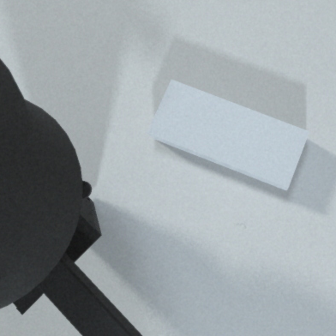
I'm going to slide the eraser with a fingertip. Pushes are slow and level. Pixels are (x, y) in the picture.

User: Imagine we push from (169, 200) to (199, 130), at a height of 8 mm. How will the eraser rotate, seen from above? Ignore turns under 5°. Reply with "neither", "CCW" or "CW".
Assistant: CW
